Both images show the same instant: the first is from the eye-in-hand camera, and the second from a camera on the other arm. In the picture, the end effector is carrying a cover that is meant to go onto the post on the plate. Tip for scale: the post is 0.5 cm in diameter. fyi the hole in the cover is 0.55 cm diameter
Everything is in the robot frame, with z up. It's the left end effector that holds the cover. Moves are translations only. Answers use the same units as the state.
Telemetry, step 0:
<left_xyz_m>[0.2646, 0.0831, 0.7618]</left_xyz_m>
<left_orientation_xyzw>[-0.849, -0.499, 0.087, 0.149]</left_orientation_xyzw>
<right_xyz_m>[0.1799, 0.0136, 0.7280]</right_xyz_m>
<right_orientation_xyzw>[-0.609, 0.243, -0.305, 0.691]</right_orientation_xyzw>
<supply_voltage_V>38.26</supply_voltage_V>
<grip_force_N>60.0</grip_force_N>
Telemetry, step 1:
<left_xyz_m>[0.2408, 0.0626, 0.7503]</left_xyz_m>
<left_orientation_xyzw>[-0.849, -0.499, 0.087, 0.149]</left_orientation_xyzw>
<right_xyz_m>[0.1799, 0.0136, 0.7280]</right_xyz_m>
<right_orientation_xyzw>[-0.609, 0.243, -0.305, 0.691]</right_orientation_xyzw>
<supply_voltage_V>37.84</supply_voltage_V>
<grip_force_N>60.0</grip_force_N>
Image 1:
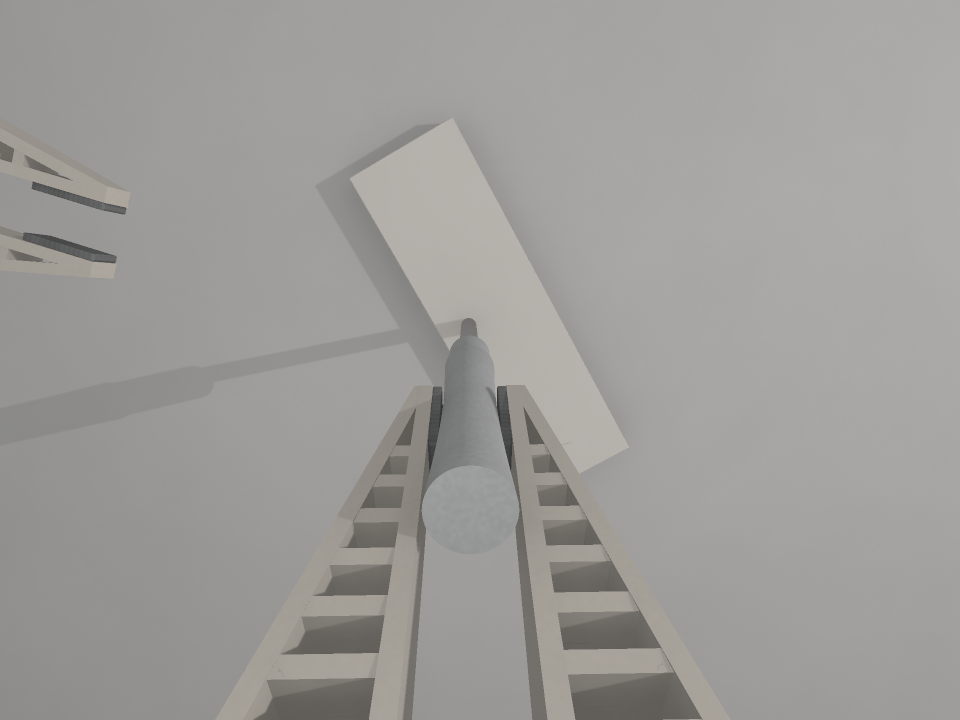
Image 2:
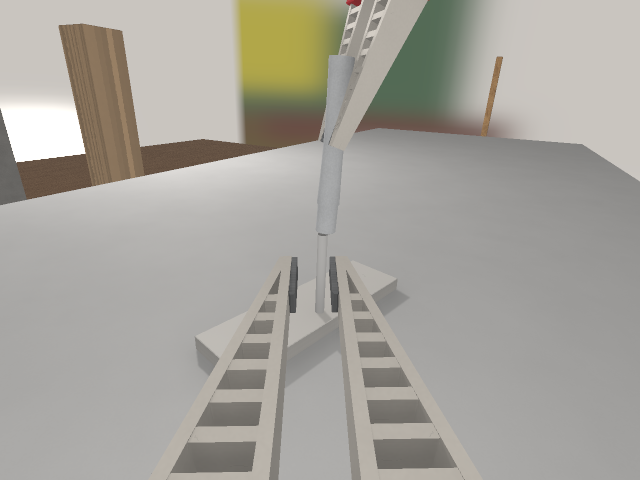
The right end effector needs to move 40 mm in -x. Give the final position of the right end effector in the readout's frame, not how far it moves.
[0.1399, 0.0136, 0.7280]
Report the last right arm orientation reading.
[-0.609, 0.243, -0.305, 0.691]
